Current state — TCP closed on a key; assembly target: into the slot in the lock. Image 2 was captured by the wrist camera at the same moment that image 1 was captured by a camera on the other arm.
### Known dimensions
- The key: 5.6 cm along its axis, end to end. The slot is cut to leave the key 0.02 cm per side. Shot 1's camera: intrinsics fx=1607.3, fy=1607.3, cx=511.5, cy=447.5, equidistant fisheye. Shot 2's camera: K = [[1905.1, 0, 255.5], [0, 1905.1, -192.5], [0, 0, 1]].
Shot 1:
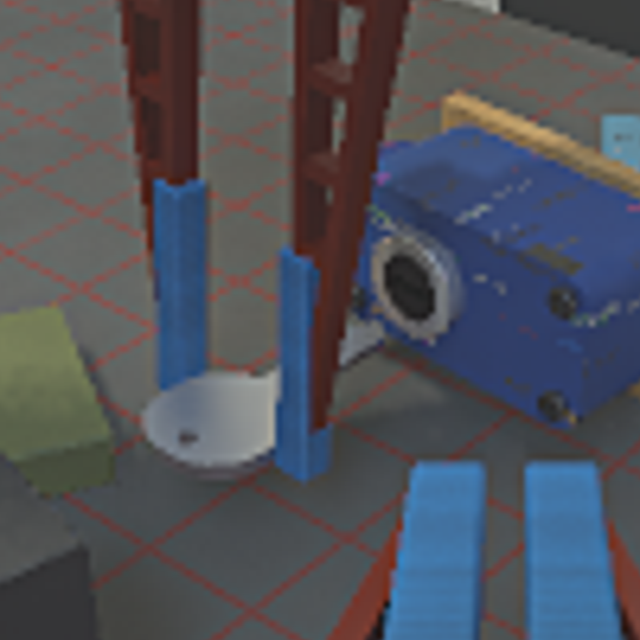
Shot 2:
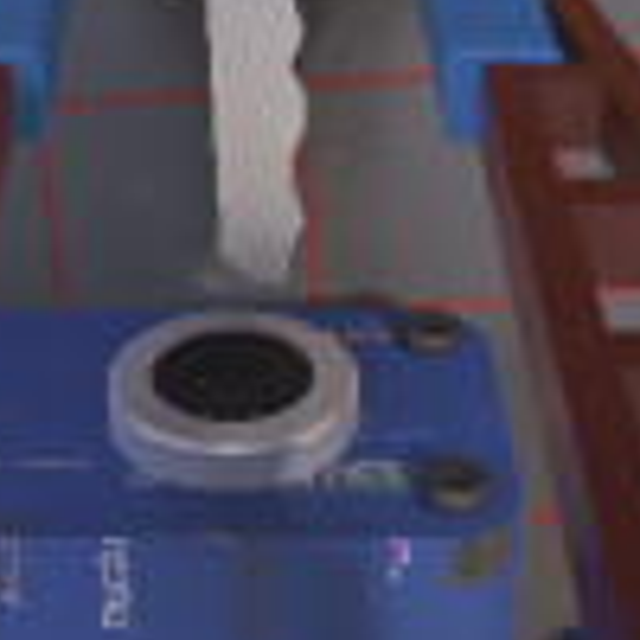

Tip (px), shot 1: [379, 327]
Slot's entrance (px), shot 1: [409, 288]
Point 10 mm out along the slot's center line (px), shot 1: [372, 307]
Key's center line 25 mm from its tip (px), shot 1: [289, 381]
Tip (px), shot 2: [269, 276]
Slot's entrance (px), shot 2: [232, 374]
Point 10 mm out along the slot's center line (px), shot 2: [232, 270]
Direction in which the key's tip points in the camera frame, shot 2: [0.05, 0.96, 0.26]
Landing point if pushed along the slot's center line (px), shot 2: [269, 321]
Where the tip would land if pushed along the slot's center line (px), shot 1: [396, 318]
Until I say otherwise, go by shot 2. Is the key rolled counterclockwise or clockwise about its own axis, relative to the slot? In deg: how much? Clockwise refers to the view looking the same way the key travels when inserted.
Hard to tell from this view: somewhere between 8 degrees clockwise and 20 degrees counterclockwise. A closer look or another angle would help.
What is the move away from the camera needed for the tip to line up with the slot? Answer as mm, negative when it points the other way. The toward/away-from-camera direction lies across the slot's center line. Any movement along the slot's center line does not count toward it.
-8.5
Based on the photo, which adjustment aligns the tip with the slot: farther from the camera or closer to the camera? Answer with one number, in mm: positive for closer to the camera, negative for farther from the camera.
+8.5
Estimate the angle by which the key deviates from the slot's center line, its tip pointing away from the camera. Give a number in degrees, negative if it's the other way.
-1
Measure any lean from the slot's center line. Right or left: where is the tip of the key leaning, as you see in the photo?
right
